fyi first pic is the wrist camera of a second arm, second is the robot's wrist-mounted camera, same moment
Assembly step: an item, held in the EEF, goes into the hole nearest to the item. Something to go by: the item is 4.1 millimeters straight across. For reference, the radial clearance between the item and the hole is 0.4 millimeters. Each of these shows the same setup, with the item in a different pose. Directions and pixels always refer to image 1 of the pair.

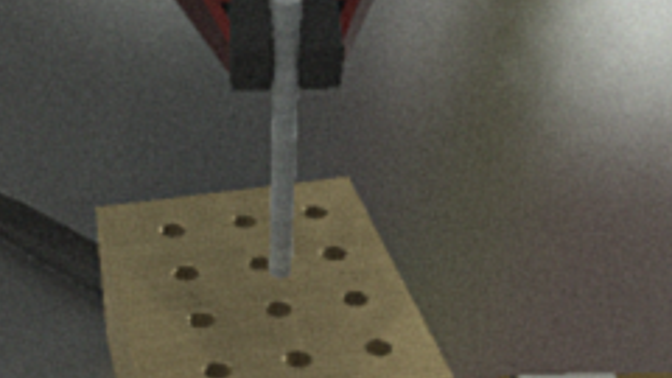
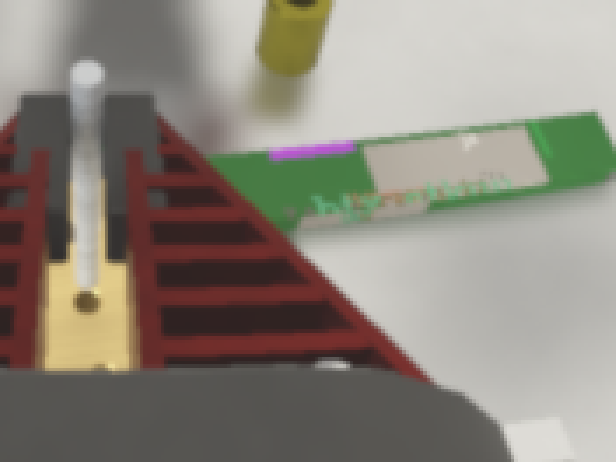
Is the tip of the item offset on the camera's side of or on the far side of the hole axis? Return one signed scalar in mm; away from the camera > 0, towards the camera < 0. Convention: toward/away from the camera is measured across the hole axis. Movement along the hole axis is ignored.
0.0
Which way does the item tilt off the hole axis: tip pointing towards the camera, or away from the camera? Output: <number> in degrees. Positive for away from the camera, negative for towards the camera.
0.0
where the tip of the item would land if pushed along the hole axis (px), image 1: (279, 308)

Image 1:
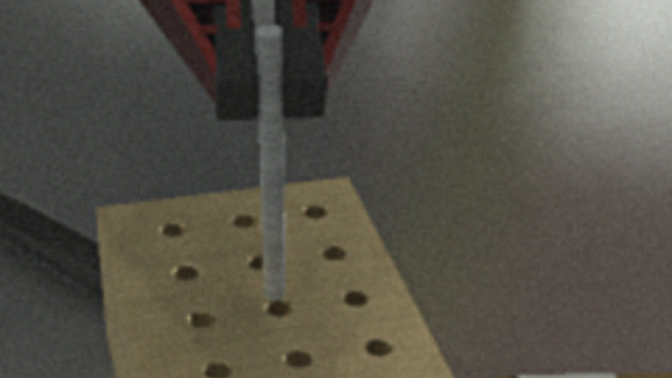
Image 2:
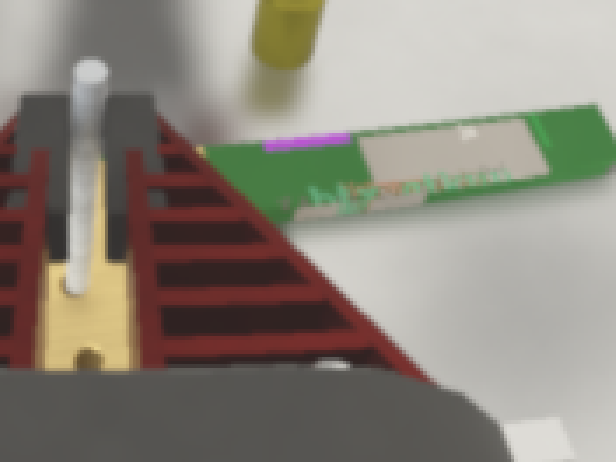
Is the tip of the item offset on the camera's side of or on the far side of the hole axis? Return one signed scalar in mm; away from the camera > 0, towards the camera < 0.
1.5
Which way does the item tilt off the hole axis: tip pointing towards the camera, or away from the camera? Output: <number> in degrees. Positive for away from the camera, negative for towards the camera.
0.0
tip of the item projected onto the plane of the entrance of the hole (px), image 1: (275, 303)

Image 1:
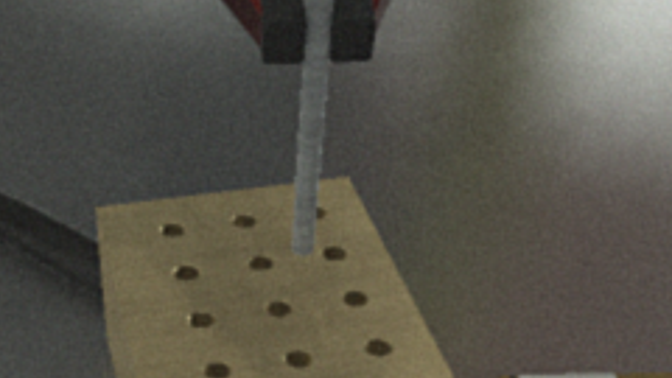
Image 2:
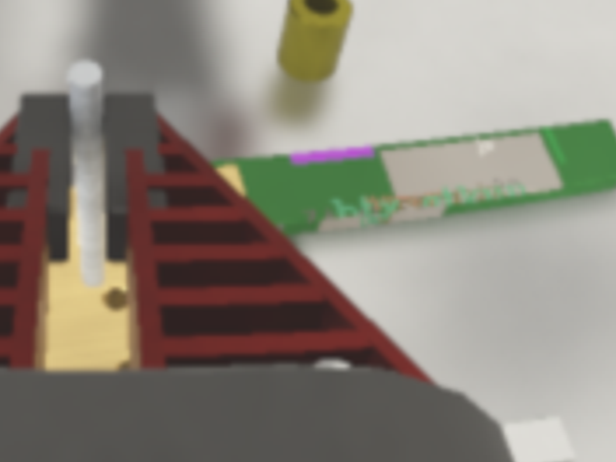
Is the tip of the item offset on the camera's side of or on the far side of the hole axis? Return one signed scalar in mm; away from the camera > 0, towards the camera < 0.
2.7
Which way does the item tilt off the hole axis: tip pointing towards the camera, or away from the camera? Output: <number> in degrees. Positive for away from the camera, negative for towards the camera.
-0.9
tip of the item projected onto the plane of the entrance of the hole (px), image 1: (300, 300)
